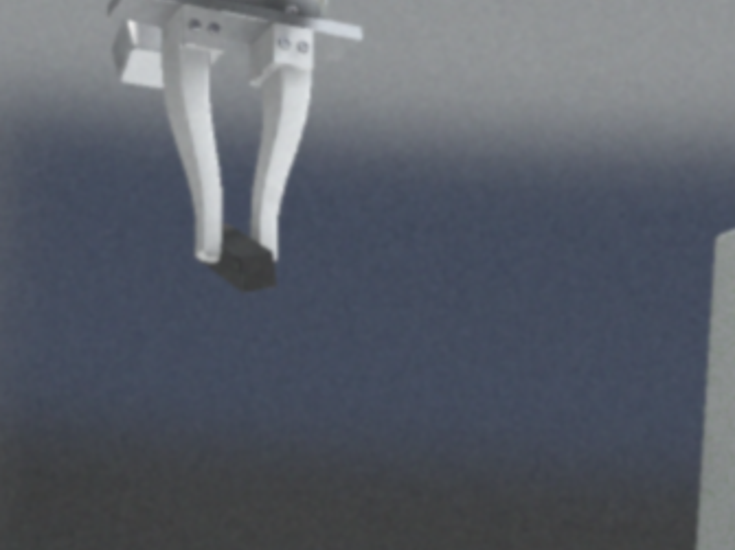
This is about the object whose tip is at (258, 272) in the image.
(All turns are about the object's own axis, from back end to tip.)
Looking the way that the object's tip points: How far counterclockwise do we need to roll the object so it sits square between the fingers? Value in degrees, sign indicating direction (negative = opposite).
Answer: +18
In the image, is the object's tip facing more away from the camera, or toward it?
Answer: toward
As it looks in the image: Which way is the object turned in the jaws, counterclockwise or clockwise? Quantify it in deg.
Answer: 18° counterclockwise
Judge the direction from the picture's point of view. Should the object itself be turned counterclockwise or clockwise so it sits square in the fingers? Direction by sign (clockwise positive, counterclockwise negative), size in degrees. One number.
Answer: +18
